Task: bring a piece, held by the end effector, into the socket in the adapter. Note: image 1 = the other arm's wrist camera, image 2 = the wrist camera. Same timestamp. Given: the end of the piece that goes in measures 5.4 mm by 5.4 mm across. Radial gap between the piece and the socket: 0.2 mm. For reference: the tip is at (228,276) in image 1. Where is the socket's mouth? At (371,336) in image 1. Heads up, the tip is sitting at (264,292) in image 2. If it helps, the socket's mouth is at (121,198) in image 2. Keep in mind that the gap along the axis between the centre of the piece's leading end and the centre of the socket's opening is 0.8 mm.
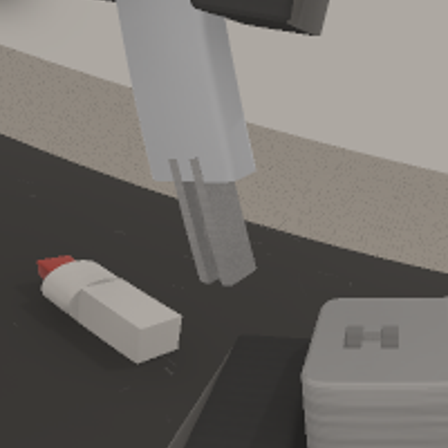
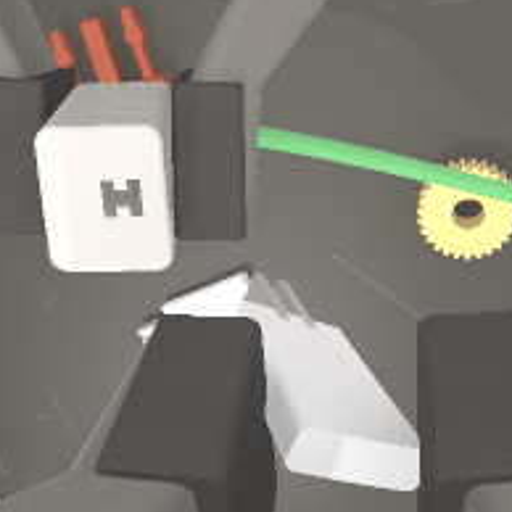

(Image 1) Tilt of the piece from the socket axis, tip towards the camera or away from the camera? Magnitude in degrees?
away, 2°

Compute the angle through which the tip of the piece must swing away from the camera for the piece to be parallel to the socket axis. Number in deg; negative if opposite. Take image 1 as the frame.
-2
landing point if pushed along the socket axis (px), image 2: (263,290)
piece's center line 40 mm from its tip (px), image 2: (342,430)
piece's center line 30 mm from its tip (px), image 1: (176,52)
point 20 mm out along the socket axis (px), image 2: (101,256)

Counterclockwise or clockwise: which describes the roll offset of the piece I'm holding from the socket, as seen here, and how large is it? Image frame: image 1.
Clockwise, 27°.

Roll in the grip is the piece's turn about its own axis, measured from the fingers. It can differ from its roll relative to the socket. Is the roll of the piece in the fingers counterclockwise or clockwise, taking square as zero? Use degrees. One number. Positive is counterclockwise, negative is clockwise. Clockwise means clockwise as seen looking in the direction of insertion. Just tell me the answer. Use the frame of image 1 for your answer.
-26

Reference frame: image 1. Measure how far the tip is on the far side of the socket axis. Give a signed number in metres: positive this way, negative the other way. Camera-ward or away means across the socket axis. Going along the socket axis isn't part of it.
+0.0189
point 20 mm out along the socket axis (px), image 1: (366,157)
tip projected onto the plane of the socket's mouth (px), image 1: (229,282)

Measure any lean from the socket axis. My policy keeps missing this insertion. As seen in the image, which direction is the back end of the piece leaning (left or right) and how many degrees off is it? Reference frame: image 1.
Left, 10 degrees

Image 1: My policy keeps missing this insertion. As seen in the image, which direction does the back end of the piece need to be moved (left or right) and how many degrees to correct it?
Right, 10 degrees

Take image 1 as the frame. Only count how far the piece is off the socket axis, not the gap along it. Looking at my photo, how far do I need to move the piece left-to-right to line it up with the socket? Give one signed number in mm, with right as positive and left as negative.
+16.4 mm
